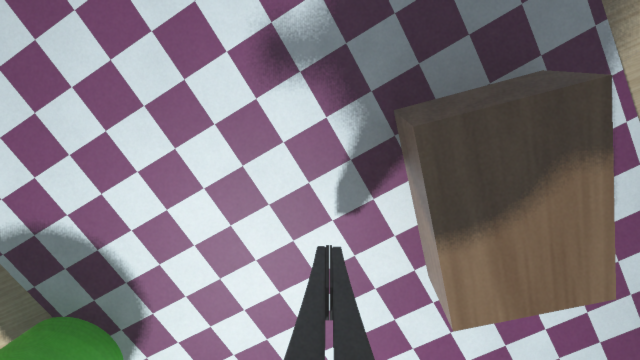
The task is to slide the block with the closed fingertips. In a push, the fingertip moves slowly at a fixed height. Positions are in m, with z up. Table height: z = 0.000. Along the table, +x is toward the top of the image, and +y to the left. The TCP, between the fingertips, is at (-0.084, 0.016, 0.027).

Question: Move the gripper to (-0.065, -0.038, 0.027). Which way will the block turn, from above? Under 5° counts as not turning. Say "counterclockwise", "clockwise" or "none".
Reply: none

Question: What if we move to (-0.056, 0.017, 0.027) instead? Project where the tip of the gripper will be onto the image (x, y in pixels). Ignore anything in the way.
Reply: (328, 197)

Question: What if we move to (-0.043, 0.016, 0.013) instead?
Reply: (329, 156)

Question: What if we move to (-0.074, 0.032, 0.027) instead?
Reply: (291, 238)

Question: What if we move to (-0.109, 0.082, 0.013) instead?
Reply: (194, 287)

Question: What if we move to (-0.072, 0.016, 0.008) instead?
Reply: (329, 214)

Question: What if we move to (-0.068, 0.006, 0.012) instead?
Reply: (352, 211)
